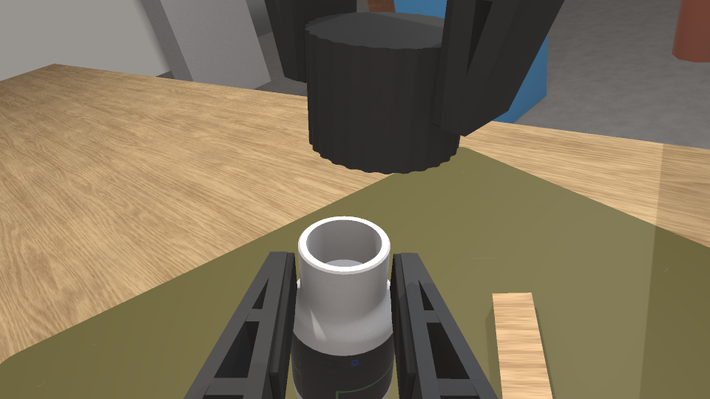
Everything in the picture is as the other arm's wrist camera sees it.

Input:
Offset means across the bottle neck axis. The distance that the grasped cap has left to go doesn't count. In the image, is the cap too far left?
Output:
No
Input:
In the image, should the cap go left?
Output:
Yes
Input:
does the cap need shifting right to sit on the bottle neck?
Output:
no
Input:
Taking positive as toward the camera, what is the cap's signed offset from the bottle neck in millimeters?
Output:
+5.6 mm
